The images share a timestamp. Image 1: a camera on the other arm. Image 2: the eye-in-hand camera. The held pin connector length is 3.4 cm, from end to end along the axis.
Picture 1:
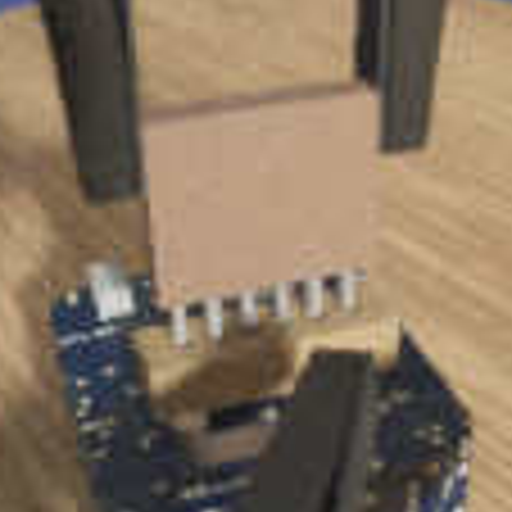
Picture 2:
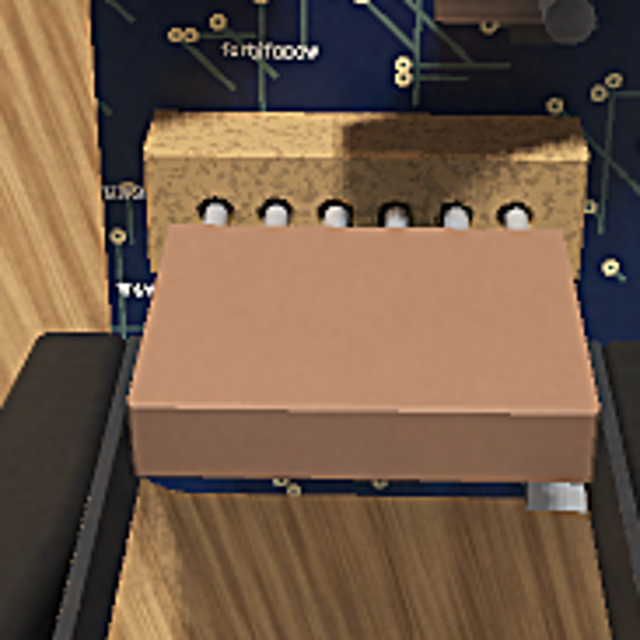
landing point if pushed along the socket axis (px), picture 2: (366, 216)
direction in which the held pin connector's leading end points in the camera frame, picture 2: [0.02, -0.48, 0.88]
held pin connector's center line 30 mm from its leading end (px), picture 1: (258, 131)
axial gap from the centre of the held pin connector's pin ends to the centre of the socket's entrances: 0 mm
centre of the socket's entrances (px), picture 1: (266, 323)
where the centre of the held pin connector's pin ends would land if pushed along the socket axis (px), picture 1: (265, 324)
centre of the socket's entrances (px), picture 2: (365, 217)
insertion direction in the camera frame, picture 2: [0.02, -0.48, 0.88]
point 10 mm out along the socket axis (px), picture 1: (263, 264)
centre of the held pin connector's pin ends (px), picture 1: (265, 323)
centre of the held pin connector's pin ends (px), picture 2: (366, 217)
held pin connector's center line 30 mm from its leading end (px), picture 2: (363, 409)
